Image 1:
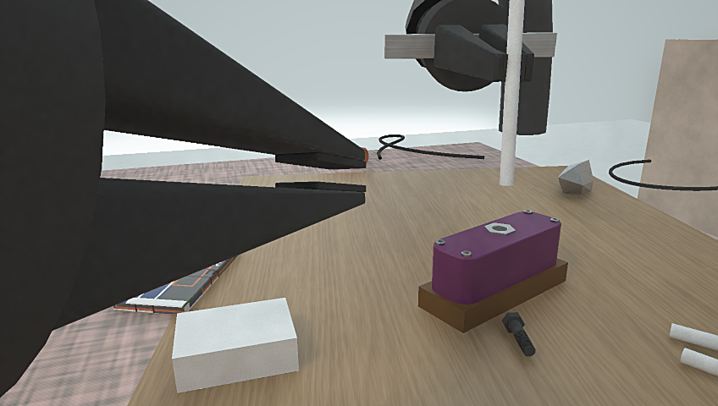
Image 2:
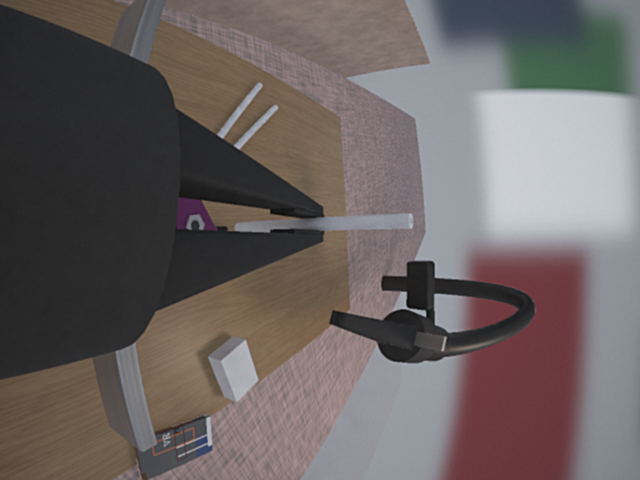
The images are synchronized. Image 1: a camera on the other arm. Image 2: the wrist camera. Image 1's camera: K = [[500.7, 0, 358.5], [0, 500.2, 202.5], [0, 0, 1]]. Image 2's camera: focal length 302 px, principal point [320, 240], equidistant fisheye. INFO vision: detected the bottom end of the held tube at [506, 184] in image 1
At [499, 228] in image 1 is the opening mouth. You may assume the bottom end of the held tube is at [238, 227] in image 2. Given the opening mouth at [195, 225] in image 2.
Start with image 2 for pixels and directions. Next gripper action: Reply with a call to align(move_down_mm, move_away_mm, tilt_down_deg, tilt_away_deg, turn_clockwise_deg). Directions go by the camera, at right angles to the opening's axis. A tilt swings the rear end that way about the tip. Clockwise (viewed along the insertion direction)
align(-3.0, -12.7, 0, 5, 0)
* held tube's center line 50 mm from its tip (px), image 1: [512, 87]
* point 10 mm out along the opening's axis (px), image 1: [501, 211]
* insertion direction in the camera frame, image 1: [0.01, 0.95, 0.32]
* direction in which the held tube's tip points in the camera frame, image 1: [0.01, 0.97, 0.23]
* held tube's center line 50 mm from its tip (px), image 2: [297, 225]
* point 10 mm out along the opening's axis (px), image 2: [204, 225]
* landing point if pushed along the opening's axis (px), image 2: [208, 229]
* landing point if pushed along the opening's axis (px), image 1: [501, 236]
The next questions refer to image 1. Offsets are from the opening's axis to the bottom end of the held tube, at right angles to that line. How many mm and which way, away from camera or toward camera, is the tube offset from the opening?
13 mm toward the camera.
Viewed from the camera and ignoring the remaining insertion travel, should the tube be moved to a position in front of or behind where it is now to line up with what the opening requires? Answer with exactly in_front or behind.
behind
